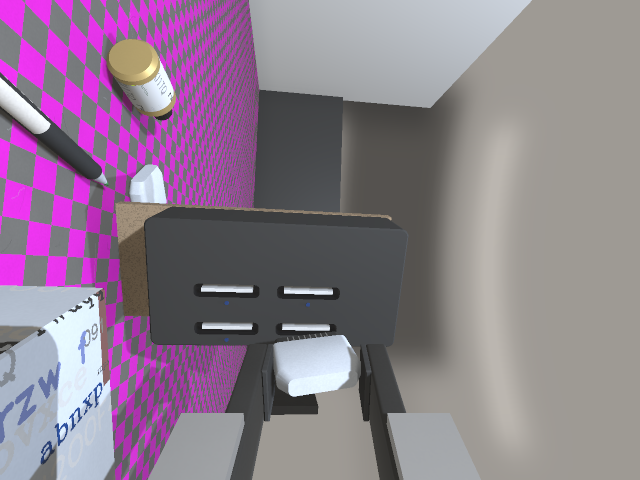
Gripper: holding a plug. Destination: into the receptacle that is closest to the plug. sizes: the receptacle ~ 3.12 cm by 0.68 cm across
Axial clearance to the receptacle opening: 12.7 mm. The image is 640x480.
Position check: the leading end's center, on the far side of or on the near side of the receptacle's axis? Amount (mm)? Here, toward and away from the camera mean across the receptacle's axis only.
2 mm to the near side
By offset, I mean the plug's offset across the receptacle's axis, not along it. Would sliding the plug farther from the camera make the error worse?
No
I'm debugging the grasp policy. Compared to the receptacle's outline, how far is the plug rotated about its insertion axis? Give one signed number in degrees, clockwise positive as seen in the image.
-4°
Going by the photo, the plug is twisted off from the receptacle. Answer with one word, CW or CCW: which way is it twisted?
CCW
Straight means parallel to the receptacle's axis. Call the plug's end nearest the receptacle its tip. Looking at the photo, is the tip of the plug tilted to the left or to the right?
To the left.
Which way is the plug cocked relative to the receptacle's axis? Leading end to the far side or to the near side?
far side
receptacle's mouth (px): (306, 329)
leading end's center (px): (306, 340)
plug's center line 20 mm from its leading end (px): (315, 363)
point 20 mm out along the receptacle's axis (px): (308, 351)
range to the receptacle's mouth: 18.2 cm
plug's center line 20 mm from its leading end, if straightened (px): (309, 365)
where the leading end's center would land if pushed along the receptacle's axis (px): (305, 326)
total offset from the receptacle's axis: 2 mm
